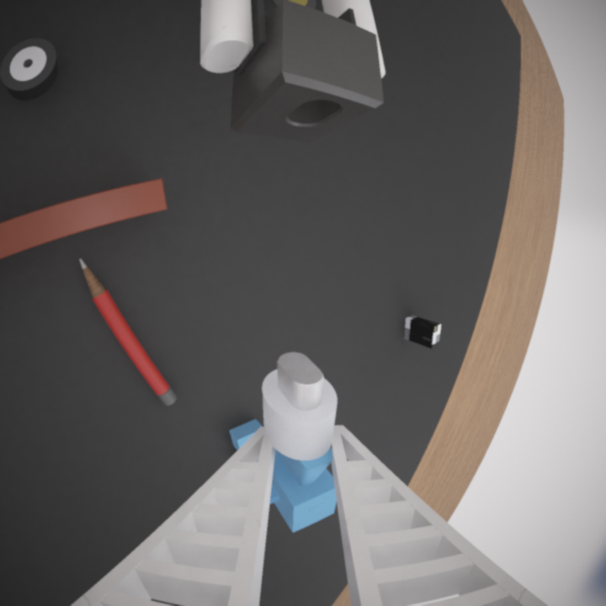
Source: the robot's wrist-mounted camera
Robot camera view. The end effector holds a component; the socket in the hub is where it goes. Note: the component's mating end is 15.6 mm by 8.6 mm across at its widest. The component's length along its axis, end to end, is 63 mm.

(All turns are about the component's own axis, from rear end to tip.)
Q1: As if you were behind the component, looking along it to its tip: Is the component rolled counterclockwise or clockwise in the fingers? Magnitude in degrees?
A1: 28.8 degrees clockwise
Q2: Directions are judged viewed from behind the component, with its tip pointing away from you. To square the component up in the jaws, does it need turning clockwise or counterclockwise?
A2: counterclockwise
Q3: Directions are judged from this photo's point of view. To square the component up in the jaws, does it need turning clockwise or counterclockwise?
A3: clockwise
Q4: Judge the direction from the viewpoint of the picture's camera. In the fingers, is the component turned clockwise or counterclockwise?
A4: counterclockwise
